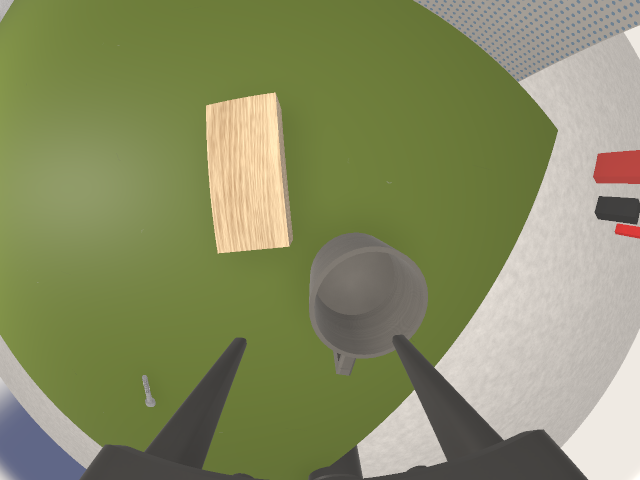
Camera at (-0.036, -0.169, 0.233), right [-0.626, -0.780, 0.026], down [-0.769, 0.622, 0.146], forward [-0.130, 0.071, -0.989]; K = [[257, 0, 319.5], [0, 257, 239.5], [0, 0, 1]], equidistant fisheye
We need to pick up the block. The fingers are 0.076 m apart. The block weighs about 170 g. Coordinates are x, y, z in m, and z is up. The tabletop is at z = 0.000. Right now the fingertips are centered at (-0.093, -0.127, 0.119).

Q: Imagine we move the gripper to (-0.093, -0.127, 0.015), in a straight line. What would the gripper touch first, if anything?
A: Nothing

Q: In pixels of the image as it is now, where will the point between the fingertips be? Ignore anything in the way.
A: (316, 281)
